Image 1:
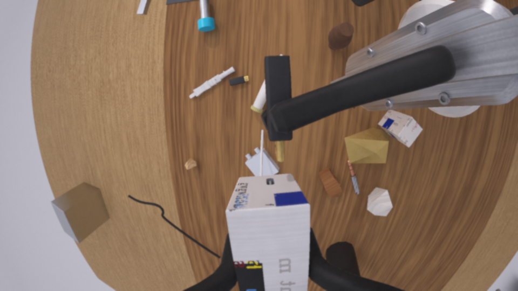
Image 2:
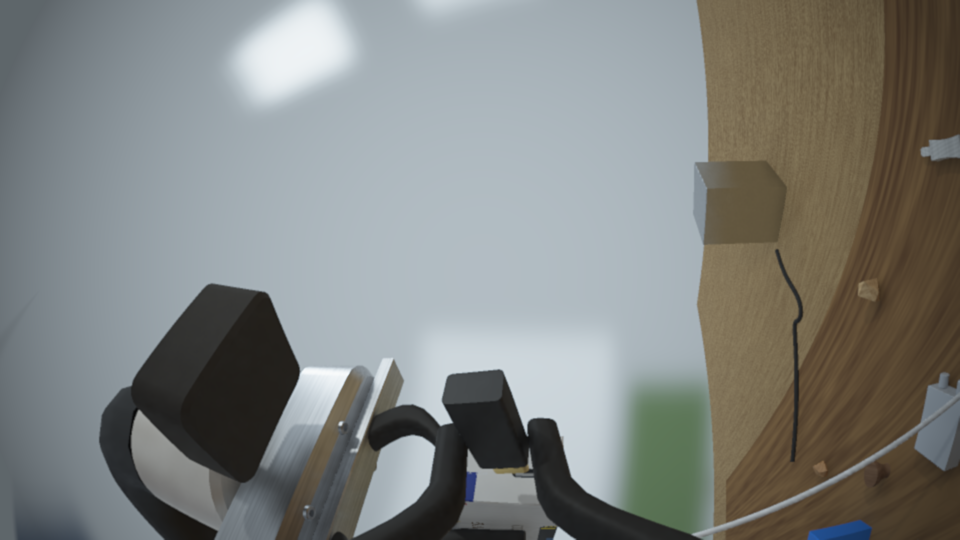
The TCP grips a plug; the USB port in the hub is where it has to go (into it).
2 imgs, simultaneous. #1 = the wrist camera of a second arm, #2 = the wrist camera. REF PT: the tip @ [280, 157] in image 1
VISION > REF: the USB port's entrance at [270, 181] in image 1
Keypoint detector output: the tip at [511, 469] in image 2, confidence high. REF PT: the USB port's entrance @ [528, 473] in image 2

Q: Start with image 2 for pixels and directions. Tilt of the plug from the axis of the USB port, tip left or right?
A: right
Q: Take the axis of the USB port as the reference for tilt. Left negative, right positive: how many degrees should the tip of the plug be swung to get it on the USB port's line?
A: -11.8°
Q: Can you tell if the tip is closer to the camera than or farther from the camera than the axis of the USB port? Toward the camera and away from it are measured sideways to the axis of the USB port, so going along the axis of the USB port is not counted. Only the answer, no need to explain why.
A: closer
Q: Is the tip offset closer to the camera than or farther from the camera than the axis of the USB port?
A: closer
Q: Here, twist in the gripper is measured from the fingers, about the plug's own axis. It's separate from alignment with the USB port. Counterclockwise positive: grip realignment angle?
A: +7.5°
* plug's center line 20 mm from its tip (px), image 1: [277, 94]
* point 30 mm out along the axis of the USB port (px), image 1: [263, 95]
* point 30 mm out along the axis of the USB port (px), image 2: [534, 403]
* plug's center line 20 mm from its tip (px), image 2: [489, 423]
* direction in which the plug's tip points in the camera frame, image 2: [0.26, 0.82, 0.51]
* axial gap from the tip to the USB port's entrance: 9 mm
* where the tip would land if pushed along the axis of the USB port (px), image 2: [511, 485]
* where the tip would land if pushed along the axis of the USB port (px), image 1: [281, 183]
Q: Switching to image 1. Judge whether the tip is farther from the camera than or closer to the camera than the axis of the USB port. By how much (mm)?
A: 4 mm closer
